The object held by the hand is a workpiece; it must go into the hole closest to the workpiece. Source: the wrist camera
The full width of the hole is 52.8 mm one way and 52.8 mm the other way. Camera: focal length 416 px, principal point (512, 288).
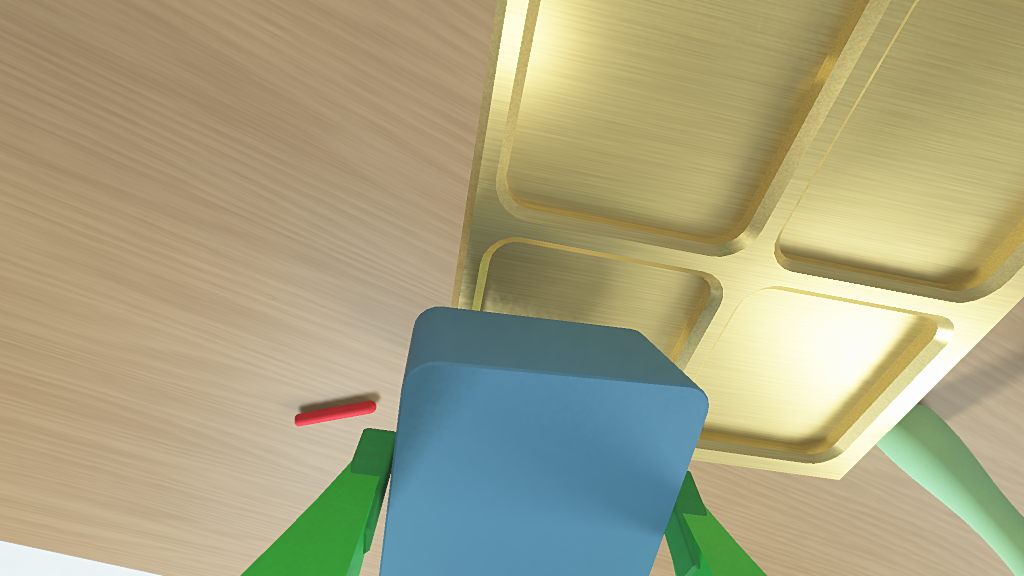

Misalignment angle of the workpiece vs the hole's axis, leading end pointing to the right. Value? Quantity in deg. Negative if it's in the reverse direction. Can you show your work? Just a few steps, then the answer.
Leading end at (518, 422)
20 mm back along its center line: (536, 489)
If it were straight, that would be at (519, 508)
The difference has a component of 19.1 px to the right
At about 5.46 px/mm, that's 19.1 / 5.46 = 3.5 mm
Its back end leans asin(3.5 / 20) = 10° that way, so its leading end points to the left
Final answer: -10

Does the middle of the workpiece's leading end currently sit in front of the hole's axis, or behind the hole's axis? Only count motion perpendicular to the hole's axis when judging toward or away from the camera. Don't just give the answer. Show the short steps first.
Leading end at (518, 422), hole at (578, 353)
Gap along the axis ≈ 16.7 mm
Pushed straight in, it lands at (517, 370)
Its miss has a component of 11.6 px away from the viewer
Scale that way ≈ 2.95 px/mm
Offset = 11.6 / 2.95 = 3.9 mm
Final answer: behind

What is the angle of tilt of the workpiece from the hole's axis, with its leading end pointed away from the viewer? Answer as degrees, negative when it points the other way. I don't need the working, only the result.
12

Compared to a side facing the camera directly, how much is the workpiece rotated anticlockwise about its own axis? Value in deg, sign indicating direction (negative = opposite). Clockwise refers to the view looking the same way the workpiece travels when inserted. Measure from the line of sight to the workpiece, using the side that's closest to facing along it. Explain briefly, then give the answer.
Across its leading end, its midline runs from (402, 414) to (622, 429)
Square to the camera, that would run from (407, 453) to (625, 391)
So it's rolled about 23° clockwise
Final answer: -23

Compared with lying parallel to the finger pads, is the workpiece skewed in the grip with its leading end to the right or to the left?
left
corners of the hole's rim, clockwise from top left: (493, 241), (723, 283), (640, 435), (460, 410)
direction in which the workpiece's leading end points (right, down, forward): [-0.15, -0.31, 0.94]
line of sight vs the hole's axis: 41°
